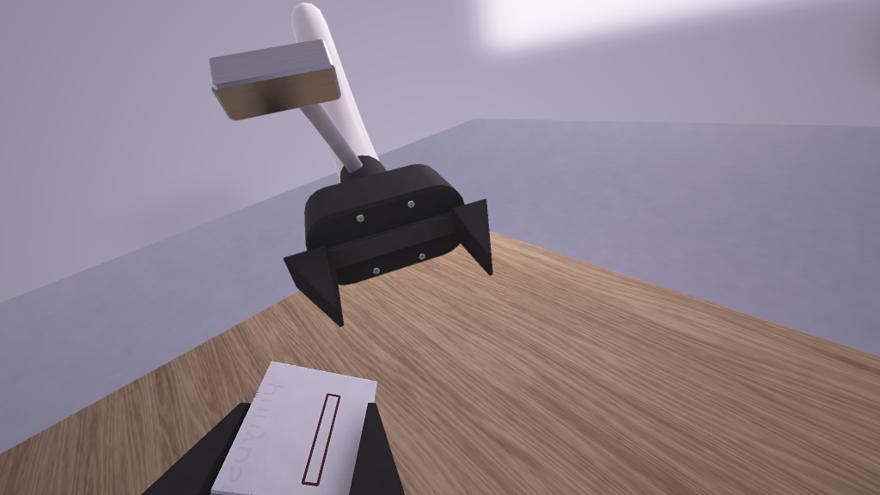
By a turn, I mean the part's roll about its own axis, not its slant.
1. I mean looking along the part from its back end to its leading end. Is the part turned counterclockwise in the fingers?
No
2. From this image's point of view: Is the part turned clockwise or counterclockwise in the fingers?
Clockwise
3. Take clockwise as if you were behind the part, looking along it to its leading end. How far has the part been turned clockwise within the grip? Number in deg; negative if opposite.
19
